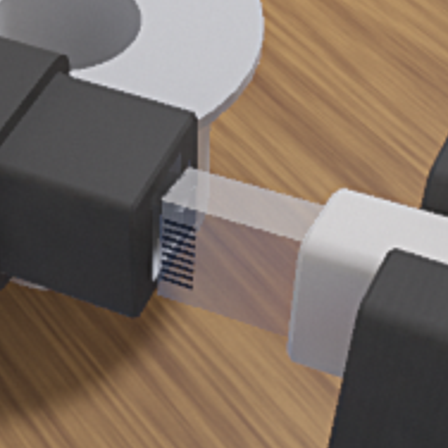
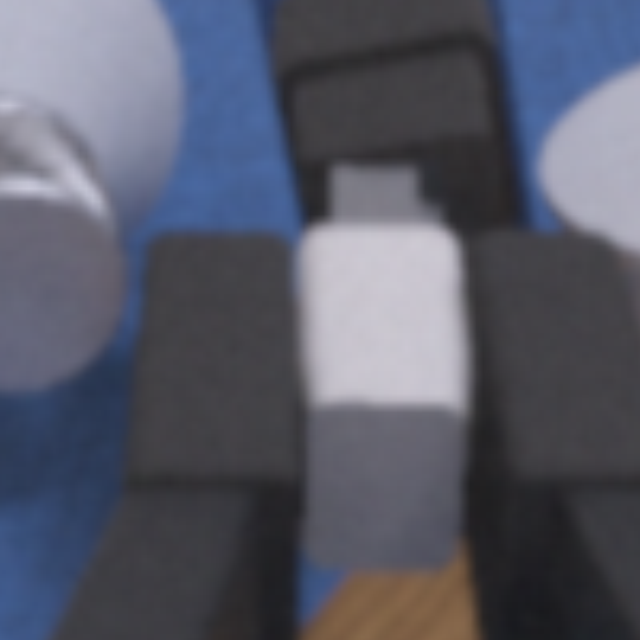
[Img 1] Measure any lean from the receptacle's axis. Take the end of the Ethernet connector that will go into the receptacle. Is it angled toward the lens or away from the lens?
Away from the lens

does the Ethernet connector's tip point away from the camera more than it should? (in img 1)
yes

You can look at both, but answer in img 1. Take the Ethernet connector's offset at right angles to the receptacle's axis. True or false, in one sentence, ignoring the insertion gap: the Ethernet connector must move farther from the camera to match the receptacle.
True, it must move farther from the camera.

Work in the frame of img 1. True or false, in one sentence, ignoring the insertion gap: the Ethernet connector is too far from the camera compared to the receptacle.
False, it is not too far from the camera.

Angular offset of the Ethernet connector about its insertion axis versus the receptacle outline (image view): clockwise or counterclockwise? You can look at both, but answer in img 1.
clockwise

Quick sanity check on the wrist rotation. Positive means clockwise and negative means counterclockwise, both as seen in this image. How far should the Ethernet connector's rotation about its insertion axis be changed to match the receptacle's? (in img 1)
-11.5°

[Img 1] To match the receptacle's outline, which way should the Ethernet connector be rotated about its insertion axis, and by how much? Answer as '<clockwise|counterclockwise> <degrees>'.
counterclockwise 11.5

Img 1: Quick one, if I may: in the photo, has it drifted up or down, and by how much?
Down, 1.2 mm

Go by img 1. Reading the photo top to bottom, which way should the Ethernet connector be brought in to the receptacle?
Toward the top

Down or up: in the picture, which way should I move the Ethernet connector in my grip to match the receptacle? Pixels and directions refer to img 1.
up
